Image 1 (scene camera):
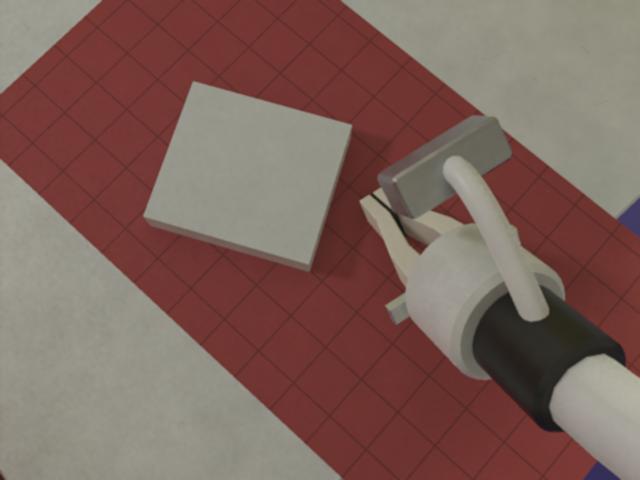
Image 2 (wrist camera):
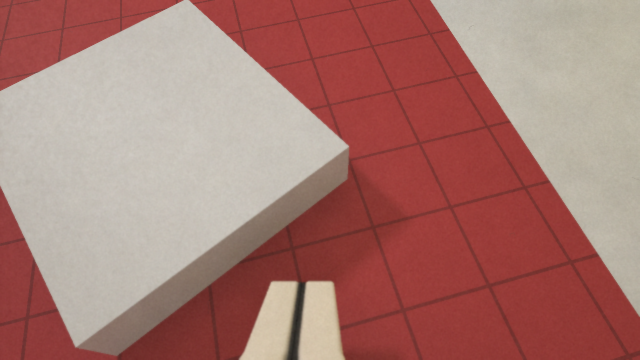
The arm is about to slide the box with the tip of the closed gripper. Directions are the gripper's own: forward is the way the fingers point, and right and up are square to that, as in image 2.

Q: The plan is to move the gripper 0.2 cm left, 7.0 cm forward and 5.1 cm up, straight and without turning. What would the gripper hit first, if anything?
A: The box
